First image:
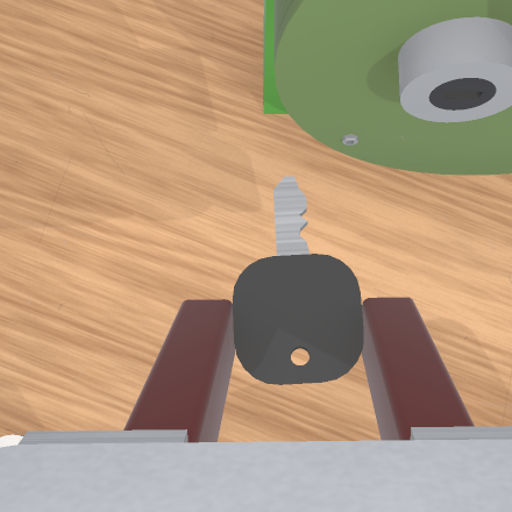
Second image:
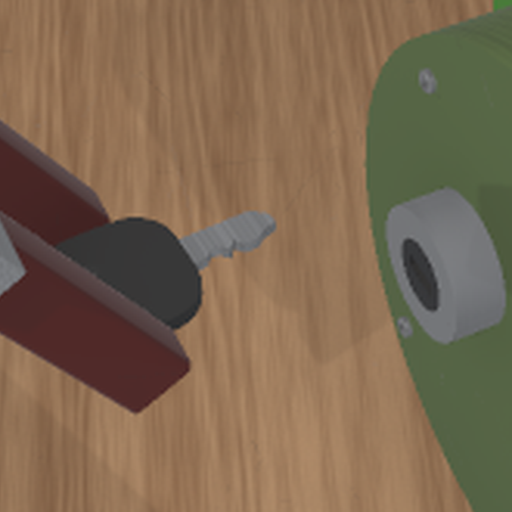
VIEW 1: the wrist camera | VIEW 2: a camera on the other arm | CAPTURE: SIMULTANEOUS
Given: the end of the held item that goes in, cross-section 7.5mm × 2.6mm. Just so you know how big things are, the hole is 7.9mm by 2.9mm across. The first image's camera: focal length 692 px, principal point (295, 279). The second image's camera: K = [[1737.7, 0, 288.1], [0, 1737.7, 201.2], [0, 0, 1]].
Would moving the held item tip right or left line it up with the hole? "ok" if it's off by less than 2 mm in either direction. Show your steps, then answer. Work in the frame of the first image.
Tip at (289, 178), hole at (462, 94)
Gap along the axis ≈ 11.8 mm
Pushed straight in, it lands at (289, 129)
Its miss has a component of 174.1 px left
Scale that way ≈ 4.65 px/mm
Offset = 174.1 / 4.65 = 37.4 mm
Answer: right

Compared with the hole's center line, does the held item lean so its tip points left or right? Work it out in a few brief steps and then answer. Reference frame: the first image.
Tip at (289, 178)
30 mm back along its center line: (297, 310)
If it were straight, that would be at (290, 310)
The difference has a component of 6.5 px right
At about 4.65 px/mm, that's 6.5 / 4.65 = 1.4 mm
Its back end leans asin(1.4 / 30) = 3° that way, so its tip points left
Answer: left

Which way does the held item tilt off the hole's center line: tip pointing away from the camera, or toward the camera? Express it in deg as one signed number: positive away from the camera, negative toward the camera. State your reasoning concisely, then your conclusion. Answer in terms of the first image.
Tip at (289, 178)
30 mm back along its center line: (297, 310)
If it were straight, that would be at (290, 310)
The difference has a component of 0.3 px away from the camera
At about 1.05 px/mm, that's 0.3 / 1.05 = 0.3 mm
Its back end leans asin(0.3 / 30) = 1° that way, so its tip points toward the camera
Answer: -1

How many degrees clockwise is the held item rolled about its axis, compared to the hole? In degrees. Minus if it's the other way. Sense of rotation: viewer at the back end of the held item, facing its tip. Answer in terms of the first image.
-3

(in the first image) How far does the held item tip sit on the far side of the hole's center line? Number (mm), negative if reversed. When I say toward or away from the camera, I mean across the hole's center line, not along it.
10.9

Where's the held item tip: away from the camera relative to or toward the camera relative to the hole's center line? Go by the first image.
away
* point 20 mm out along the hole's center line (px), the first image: (468, 186)
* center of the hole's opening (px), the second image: (420, 274)
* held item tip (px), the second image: (272, 222)
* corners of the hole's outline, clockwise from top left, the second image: (410, 253), (431, 285), (430, 296), (409, 263)
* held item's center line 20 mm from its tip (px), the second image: (178, 260)
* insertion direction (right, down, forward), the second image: [0.90, -0.32, 0.28]
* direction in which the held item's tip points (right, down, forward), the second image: [0.88, -0.36, 0.31]
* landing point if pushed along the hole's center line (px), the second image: (328, 201)

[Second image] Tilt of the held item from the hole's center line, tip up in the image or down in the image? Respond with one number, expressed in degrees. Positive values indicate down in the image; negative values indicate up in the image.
-2

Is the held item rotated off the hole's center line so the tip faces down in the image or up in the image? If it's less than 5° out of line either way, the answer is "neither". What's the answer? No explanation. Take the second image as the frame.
neither
